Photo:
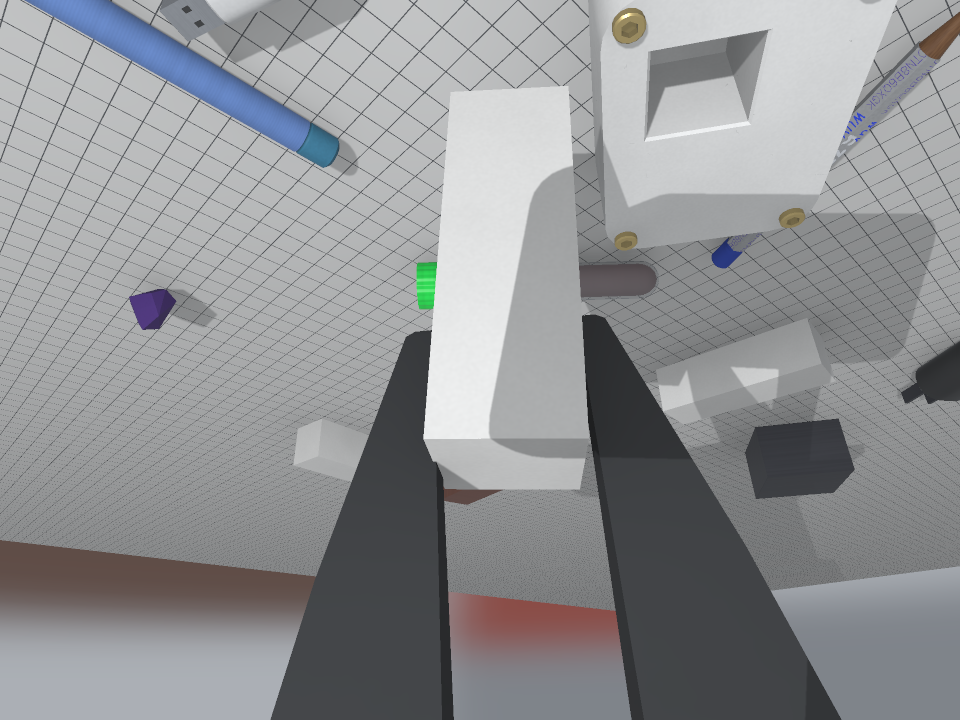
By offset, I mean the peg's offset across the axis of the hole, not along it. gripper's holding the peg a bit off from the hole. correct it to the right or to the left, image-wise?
to the right
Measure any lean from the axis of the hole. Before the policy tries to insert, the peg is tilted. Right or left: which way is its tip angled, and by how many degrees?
Right, 3 degrees
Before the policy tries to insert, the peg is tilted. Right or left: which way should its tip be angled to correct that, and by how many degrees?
Left, 3 degrees
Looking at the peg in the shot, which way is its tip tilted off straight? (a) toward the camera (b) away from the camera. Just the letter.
b
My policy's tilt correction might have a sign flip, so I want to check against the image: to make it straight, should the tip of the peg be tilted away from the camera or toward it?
The tip should be tilted toward the camera.
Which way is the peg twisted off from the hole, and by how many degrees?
Clockwise, 6°
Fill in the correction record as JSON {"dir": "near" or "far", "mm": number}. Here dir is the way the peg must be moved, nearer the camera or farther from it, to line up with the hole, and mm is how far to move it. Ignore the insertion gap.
{"dir": "far", "mm": 14}
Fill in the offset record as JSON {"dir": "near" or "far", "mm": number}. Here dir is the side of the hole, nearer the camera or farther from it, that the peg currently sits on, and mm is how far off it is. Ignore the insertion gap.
{"dir": "near", "mm": 14}
